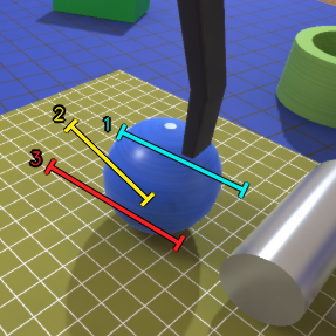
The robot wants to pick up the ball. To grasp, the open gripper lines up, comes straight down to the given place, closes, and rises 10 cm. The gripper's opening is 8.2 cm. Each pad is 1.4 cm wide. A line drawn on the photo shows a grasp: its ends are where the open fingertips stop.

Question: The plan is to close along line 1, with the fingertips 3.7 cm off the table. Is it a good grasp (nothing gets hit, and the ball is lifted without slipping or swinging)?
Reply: Yes
